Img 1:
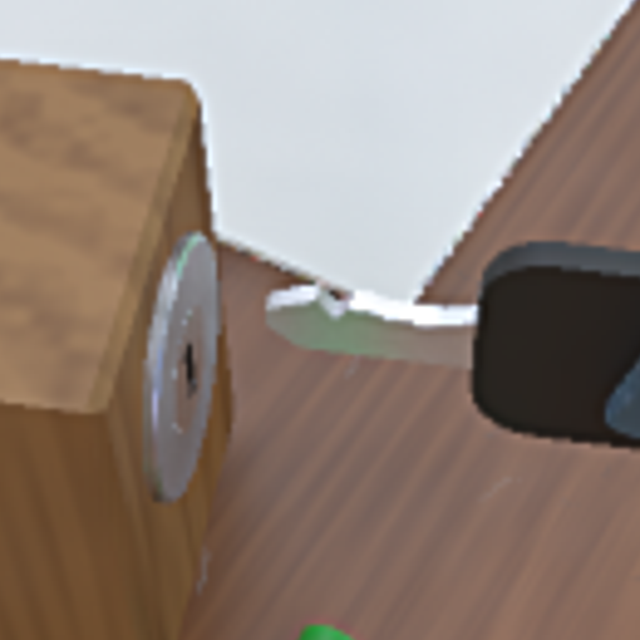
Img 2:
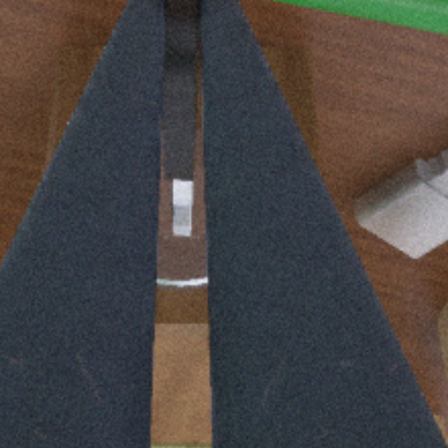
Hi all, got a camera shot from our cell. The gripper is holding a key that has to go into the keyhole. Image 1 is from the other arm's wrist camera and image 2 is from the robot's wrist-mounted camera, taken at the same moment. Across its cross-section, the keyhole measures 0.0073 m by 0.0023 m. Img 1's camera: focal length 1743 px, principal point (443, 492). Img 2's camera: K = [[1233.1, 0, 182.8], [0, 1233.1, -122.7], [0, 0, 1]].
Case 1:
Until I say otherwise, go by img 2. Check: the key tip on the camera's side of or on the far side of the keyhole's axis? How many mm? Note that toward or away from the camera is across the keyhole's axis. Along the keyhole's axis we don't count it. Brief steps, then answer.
Img 2: tip at (182, 228), keyhole at (180, 200)
Img 1: tip at (268, 309), keyhole at (190, 370)
Let g be the gap along the axis, d the offset away from img 2's camera, and s the offset to the right in img 2
s ≈ 0.3 mm
In img 2 it looks -3.4 mm out along the axis: 0.63 g + 0.78 d = -3.4
In img 1 it looks 6.5 mm out along the axis: 0.98 g + 0.16 d - 0.12 s = 6.5
Solving: g = 8.5 mm, d = -11.2 mm
Final answer: 11.2 mm to the camera's side
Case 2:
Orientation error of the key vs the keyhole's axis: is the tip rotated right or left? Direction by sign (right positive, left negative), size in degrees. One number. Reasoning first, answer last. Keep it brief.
Tip at (182, 228)
30 mm back along its center line: (183, 58)
If it were straight, that would be at (183, 58)
The difference has a component of 0.0 px left
At about 8.92 px/mm, that's 0.0 / 8.92 = 0.0 mm
Its rear end leans asin(0.0 / 30) = 0° that way
Final answer: 0
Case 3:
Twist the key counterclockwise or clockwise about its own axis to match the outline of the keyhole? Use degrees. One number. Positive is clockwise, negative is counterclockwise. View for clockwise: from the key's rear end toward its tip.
-3
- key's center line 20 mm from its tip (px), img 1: (481, 336)
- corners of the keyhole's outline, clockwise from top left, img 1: (189, 337), (195, 383), (190, 402), (184, 356)
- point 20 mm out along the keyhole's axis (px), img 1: (390, 395)
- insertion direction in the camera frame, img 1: [-0.99, -0.13, 0.05]
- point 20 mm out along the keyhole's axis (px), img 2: (180, 99)
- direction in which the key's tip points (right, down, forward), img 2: [0.00, 0.80, 0.59]
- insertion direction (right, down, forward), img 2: [0.00, 0.80, 0.59]
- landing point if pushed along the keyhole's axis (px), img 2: (182, 269)
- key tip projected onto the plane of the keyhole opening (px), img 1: (178, 298)
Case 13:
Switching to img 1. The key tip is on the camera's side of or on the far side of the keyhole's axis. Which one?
camera's side
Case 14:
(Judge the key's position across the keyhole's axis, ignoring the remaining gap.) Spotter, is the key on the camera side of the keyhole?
Yes
